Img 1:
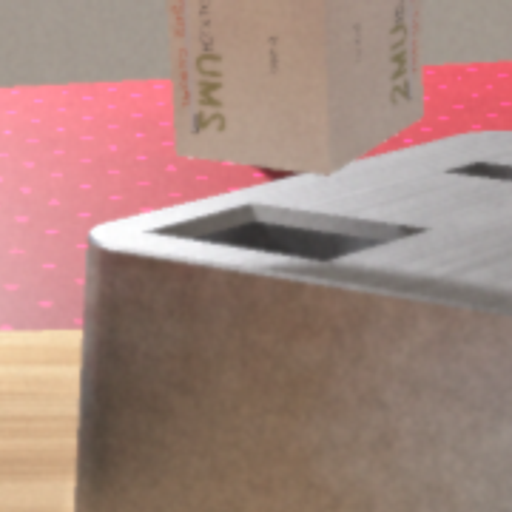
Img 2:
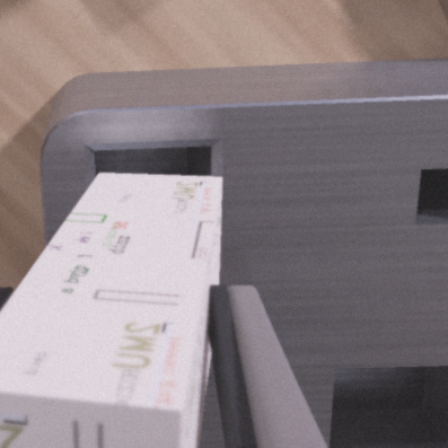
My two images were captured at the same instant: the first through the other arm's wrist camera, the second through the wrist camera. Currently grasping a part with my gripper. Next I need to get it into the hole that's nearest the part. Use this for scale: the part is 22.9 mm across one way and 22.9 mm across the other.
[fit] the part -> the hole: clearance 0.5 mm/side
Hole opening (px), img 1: (285, 230)
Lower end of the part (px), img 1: (299, 137)
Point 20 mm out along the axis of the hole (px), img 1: (297, 76)
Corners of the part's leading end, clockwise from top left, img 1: (176, 156), (271, 100), (423, 118), (329, 176)
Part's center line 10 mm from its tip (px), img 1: (296, 62)
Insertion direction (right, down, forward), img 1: [0.00, 0.93, 0.36]
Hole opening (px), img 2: (154, 206)
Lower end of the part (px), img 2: (159, 232)
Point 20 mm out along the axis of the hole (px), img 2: (162, 242)
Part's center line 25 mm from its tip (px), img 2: (140, 286)
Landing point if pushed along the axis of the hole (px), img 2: (154, 211)
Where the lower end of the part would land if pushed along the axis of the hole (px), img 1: (292, 231)
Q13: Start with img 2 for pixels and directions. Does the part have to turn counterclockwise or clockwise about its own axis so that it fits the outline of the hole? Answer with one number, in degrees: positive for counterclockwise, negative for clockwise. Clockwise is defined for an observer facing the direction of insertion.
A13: 1
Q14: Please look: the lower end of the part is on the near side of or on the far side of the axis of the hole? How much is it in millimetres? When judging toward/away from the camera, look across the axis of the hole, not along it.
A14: 0.9 mm to the far side
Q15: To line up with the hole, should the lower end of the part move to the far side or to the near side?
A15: Near side
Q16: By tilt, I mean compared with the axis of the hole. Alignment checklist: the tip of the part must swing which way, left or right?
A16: left
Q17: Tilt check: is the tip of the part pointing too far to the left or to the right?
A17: right
